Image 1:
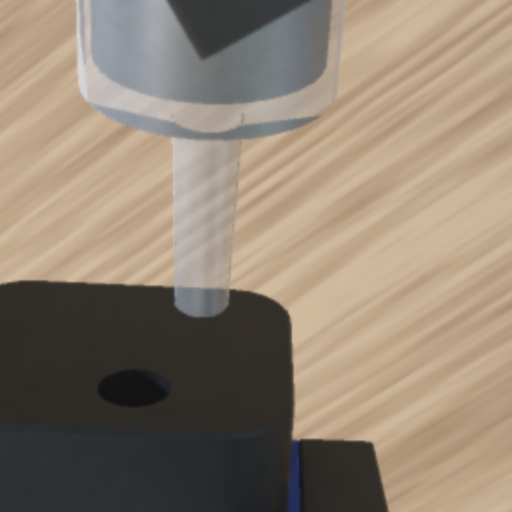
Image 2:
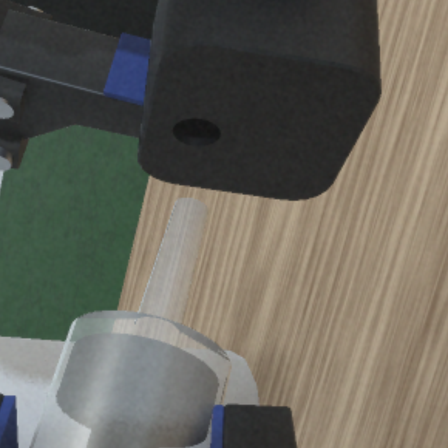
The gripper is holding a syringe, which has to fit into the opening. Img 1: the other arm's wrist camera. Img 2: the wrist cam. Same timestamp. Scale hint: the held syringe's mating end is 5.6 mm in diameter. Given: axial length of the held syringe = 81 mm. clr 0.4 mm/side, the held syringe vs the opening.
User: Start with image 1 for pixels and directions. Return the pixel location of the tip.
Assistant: (201, 301)
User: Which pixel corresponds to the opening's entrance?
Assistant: (134, 387)
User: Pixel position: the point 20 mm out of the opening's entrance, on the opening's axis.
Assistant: (138, 168)
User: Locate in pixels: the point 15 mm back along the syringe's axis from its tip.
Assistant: (207, 144)
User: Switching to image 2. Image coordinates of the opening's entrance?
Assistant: (196, 132)
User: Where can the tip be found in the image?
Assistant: (191, 207)
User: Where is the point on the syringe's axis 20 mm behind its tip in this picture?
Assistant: (151, 346)
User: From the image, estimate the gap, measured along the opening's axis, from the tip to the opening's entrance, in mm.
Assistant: 8 mm
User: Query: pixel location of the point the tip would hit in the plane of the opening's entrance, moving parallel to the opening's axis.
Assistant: (195, 155)
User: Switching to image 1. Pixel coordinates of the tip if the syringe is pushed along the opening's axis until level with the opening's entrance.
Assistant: (198, 385)
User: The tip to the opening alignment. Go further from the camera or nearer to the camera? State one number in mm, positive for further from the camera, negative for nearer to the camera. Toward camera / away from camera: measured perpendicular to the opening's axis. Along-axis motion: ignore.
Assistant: 0
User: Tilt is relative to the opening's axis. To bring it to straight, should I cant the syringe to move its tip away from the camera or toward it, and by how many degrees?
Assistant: Tip toward the camera, 9.8°
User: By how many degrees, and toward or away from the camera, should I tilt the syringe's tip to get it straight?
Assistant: 9.8 degrees, toward the camera.
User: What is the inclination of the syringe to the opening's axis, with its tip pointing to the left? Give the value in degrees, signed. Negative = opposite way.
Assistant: -0.5
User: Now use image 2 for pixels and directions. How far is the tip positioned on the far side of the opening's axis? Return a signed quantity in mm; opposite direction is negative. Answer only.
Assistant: 5
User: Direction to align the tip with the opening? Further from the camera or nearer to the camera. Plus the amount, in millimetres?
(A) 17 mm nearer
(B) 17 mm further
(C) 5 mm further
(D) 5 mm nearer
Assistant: D
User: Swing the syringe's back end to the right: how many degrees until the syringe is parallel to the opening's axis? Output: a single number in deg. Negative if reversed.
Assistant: 9.7
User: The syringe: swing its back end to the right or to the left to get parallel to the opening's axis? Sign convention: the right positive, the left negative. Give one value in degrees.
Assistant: 9.7
